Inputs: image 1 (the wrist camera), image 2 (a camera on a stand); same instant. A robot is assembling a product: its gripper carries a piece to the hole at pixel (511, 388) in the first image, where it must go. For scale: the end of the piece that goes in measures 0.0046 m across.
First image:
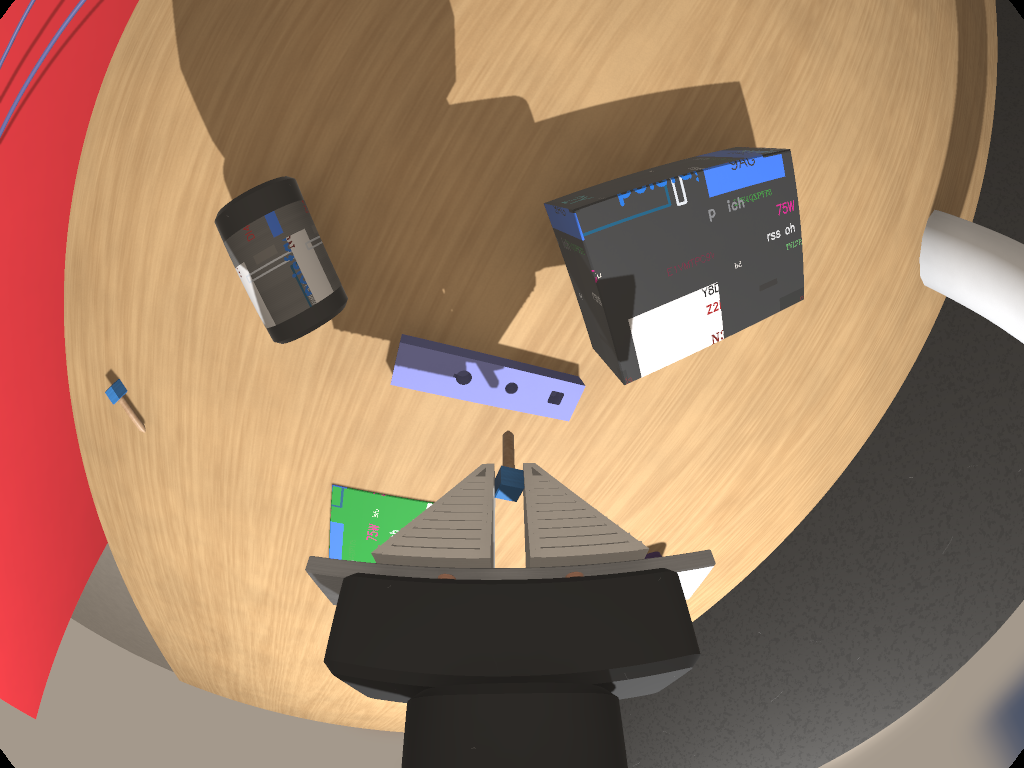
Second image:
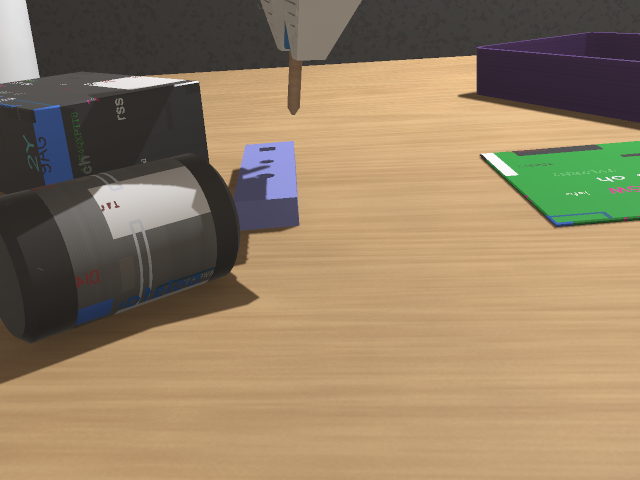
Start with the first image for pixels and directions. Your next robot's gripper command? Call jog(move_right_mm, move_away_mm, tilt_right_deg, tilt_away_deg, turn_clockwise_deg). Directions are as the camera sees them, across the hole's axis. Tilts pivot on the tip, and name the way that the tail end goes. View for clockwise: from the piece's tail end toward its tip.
jog(7.0, -9.4, 10, -2, 0)
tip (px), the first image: [508, 431]
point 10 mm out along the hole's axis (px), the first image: [515, 400]
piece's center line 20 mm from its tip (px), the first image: [508, 465]
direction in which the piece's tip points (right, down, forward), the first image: [-0.02, -0.56, 0.83]
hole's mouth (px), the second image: [266, 161]
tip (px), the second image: [293, 114]
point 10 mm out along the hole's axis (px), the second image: [263, 135]
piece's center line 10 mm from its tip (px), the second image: [294, 87]
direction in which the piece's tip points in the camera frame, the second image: [-0.06, 0.90, 0.44]
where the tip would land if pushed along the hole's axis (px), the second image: [297, 159]
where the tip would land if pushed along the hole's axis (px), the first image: [501, 409]

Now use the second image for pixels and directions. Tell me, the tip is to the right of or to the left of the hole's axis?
right

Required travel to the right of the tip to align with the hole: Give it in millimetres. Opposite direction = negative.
-11.7
